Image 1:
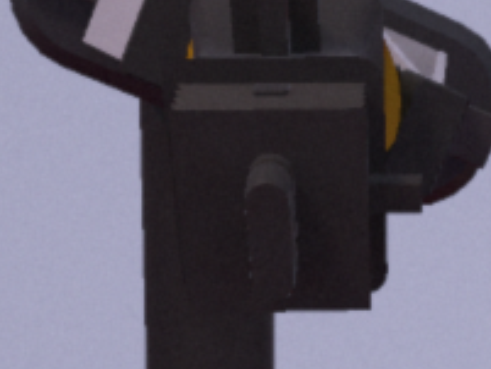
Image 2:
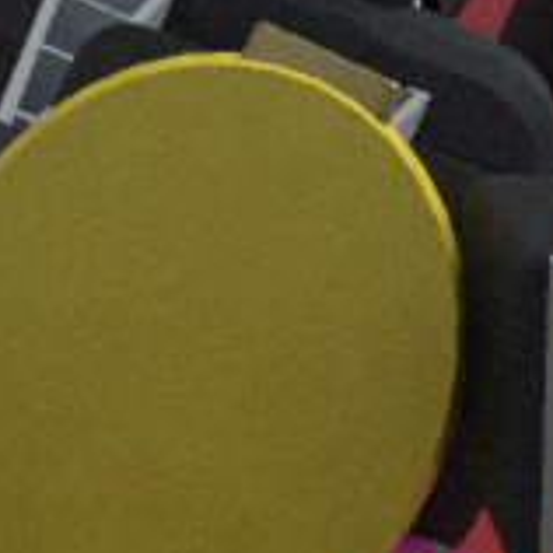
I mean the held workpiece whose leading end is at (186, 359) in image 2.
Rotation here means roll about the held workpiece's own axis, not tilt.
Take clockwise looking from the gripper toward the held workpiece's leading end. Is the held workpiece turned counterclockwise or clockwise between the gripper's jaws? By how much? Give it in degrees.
clockwise, 25 degrees
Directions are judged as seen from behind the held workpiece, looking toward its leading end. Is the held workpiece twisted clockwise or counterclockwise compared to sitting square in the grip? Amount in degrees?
clockwise, 25 degrees
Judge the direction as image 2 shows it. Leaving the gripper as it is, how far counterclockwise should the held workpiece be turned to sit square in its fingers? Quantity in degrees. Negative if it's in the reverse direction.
25
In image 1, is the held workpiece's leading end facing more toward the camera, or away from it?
toward
